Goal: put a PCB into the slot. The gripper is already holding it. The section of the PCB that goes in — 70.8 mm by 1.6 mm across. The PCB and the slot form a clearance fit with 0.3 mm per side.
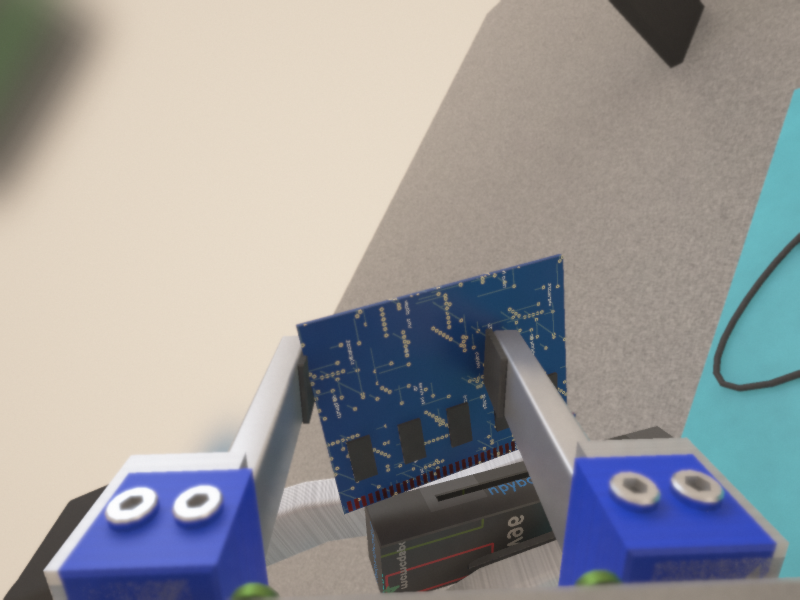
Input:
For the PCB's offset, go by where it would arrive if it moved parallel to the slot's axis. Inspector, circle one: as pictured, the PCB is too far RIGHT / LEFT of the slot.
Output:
Left
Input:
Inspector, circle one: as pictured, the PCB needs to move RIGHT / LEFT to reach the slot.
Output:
Right
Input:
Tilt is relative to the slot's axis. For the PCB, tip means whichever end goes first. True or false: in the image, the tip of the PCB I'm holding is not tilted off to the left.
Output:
True
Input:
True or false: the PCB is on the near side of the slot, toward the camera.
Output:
True
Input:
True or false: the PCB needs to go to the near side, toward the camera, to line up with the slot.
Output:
False
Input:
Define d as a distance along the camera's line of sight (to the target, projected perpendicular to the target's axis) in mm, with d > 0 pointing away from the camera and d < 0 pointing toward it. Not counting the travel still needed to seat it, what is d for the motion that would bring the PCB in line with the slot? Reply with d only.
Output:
12.7
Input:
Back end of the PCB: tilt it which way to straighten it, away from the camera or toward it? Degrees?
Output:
Away from the camera, 3°
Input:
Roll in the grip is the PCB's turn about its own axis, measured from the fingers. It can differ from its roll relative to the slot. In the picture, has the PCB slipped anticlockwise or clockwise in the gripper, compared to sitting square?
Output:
anticlockwise
